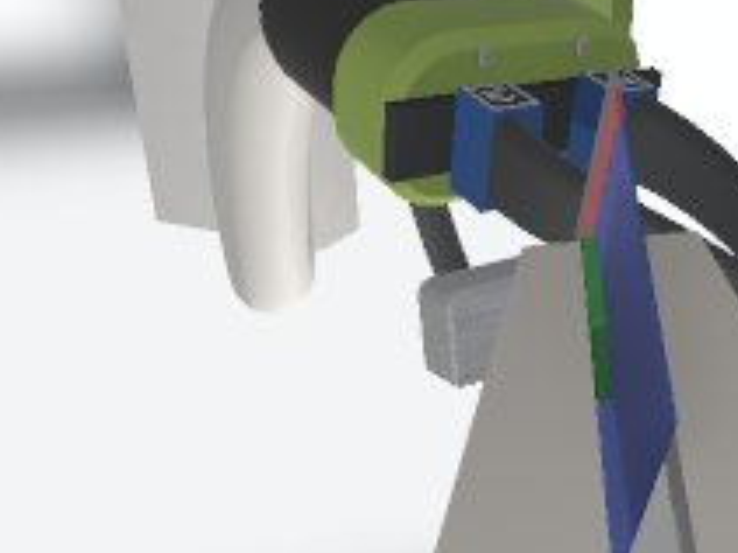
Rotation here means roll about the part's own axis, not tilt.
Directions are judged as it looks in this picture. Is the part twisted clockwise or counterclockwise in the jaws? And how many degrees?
13.3° clockwise
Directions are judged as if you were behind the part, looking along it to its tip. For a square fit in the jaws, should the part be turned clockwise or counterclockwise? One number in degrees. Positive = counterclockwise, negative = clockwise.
13.3
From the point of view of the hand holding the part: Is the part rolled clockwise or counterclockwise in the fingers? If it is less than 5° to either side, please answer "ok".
Clockwise
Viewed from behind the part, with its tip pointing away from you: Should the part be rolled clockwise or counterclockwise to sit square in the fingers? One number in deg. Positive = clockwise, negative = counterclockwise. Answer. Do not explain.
-13.3
